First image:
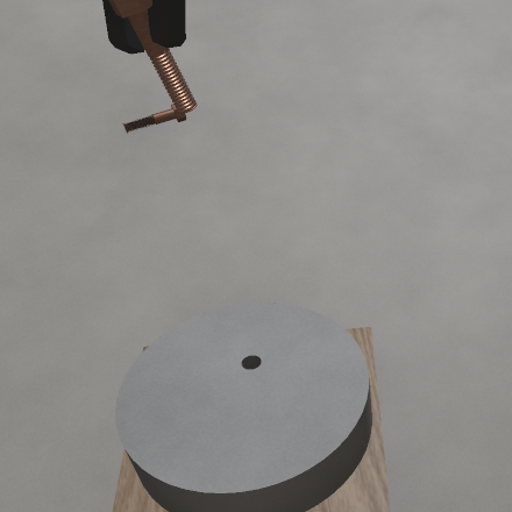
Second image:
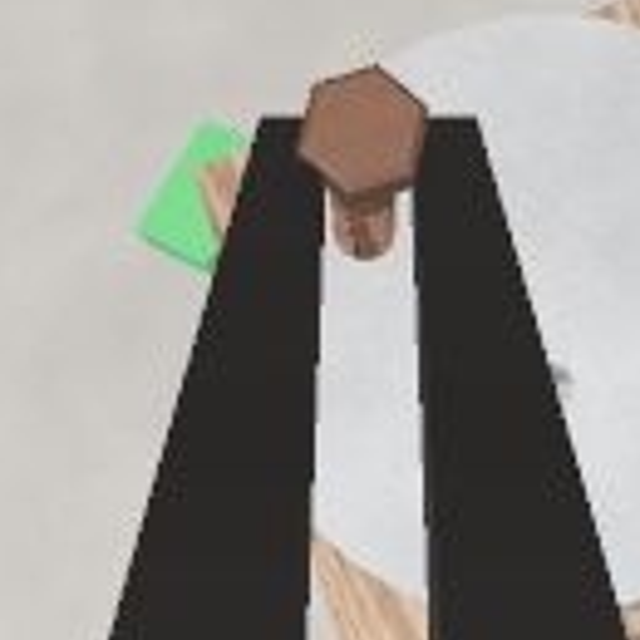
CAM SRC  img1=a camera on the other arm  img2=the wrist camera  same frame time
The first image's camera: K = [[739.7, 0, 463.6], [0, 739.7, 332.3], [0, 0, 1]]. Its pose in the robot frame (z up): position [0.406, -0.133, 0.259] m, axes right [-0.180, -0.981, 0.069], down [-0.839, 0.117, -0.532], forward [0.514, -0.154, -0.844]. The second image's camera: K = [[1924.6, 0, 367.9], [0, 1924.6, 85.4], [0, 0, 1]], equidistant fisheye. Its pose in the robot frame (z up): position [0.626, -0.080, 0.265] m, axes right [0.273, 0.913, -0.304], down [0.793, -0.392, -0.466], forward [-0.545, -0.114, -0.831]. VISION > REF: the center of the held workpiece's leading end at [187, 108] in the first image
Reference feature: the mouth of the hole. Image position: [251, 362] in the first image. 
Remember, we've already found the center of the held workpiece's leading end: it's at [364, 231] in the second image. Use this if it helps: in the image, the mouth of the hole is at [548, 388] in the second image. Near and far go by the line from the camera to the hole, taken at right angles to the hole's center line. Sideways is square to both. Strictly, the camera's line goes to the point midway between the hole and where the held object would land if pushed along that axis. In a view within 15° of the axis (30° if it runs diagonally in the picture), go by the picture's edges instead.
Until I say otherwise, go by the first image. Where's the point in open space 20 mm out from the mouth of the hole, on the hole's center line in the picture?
[240, 318]
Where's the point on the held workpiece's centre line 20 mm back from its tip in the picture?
[145, 25]
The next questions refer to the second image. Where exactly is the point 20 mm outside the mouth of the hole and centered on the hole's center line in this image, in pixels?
[520, 364]
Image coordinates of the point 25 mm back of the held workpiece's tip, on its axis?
[363, 139]
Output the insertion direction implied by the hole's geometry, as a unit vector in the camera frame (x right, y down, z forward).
[0.25, 0.29, 0.93]
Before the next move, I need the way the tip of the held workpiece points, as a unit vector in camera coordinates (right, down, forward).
[0.00, 0.31, 0.95]
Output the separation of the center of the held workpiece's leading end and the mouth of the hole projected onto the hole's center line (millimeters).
90 mm
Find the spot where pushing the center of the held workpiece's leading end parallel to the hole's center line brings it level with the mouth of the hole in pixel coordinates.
[546, 388]
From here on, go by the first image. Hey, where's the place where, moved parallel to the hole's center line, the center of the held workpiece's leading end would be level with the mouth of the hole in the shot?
[252, 362]
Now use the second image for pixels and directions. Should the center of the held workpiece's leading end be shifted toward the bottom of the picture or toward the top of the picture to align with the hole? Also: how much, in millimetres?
0 mm
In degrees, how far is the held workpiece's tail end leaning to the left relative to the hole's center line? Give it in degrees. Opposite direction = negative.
-14
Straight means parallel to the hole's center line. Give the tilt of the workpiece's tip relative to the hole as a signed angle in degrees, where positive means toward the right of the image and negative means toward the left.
-14°
